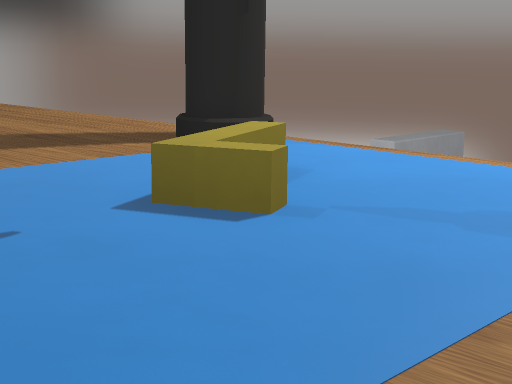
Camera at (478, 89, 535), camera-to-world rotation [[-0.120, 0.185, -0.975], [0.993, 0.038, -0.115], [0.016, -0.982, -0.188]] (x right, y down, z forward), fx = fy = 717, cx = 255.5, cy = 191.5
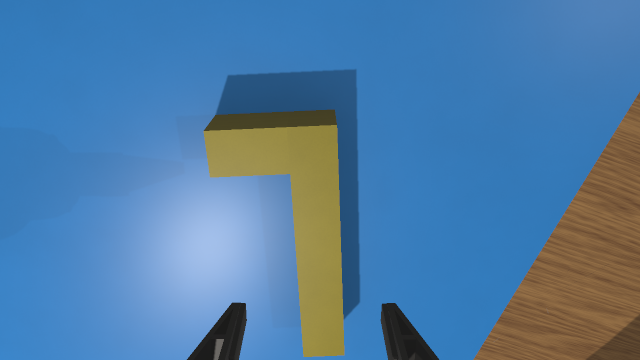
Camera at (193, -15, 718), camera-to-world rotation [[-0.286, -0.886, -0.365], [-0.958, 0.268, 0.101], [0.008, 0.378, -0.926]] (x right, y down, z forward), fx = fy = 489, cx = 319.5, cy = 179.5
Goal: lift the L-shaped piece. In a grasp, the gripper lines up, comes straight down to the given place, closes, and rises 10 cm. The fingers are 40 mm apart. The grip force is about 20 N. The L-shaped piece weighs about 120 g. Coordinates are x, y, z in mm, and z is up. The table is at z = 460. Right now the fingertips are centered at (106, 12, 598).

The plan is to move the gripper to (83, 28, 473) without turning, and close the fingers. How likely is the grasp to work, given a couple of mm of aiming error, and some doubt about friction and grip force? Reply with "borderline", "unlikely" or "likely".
borderline

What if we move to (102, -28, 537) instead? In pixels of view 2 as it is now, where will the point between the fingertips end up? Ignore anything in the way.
(412, 201)

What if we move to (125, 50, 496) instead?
(229, 167)

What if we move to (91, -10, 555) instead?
(379, 258)

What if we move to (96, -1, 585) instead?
(360, 302)

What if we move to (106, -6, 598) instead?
(374, 296)

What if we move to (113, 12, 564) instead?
(308, 236)
